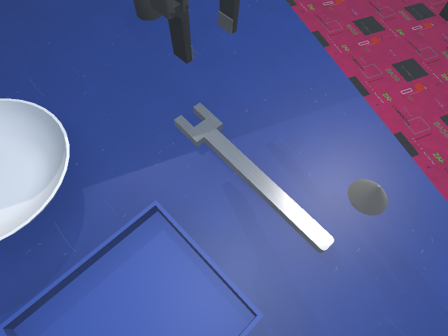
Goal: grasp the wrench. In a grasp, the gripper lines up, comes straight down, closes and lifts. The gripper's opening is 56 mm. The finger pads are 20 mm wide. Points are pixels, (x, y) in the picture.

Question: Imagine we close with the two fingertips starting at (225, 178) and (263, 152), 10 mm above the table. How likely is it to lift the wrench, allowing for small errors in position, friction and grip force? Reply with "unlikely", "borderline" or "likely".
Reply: borderline
